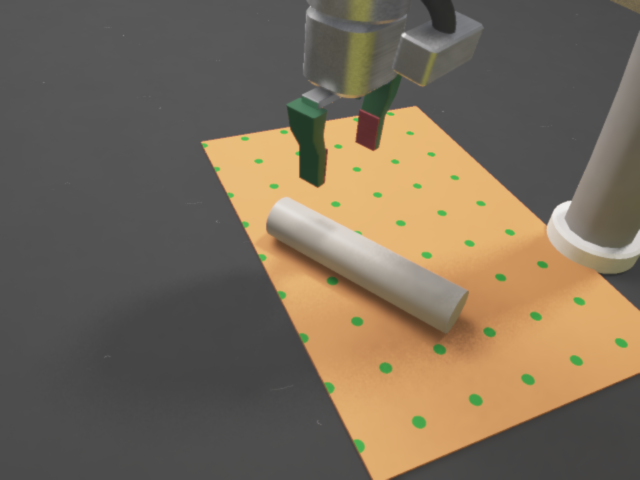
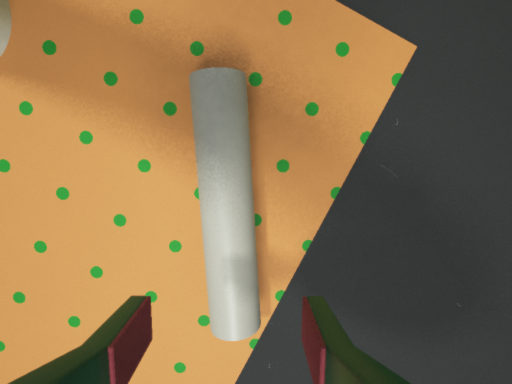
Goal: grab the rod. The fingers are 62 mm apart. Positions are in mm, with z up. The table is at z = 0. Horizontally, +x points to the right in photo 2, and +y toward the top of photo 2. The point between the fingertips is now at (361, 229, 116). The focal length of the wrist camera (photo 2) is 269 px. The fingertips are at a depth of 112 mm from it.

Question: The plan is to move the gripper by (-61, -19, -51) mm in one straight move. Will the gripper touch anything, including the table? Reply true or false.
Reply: false
